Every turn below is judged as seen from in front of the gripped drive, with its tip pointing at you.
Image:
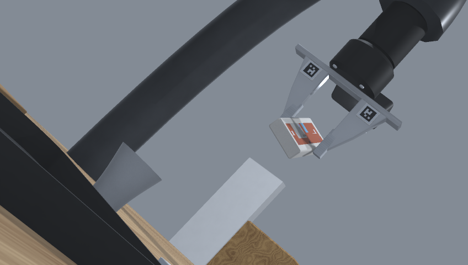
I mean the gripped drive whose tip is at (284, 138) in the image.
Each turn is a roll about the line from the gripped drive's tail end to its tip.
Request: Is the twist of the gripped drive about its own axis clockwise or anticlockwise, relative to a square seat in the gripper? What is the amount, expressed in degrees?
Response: 19° clockwise
